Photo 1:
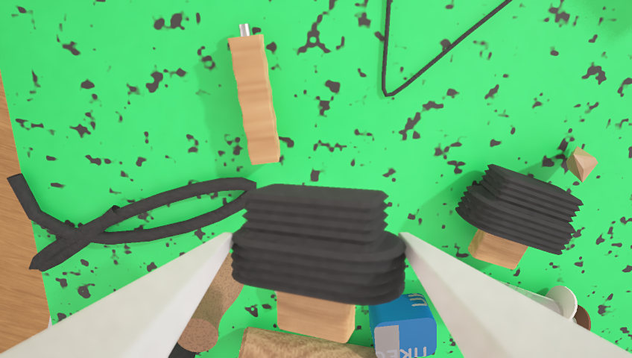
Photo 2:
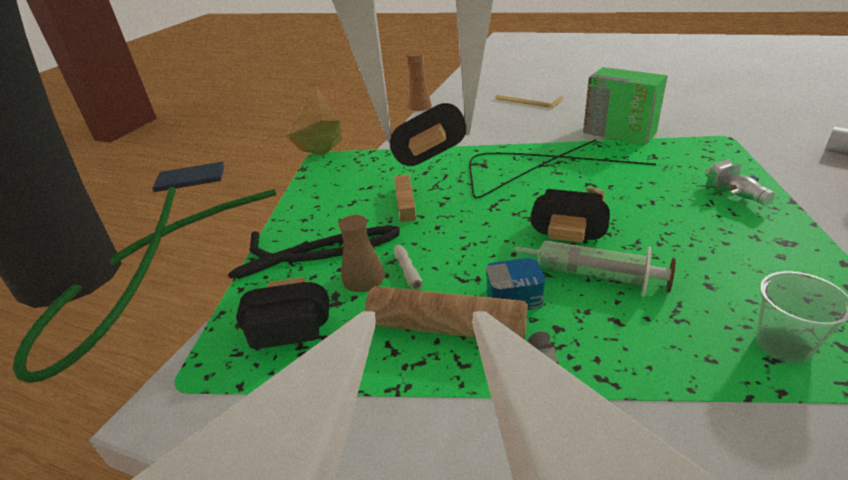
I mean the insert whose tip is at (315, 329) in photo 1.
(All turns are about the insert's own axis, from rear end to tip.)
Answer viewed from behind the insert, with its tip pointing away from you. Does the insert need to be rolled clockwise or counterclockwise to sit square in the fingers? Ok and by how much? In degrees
Counterclockwise, 22 degrees

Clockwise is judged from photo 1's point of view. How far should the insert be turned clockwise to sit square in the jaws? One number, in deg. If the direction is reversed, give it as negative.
-22

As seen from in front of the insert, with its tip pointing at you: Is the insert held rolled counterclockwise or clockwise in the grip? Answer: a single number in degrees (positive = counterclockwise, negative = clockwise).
22
